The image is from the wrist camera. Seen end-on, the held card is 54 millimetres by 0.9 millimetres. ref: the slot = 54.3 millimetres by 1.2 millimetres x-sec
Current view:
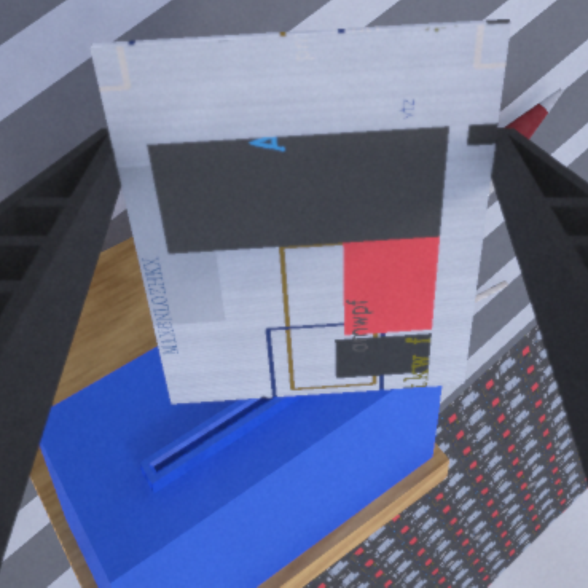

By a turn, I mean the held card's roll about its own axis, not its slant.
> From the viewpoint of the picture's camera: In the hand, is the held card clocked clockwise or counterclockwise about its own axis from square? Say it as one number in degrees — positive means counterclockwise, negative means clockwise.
3
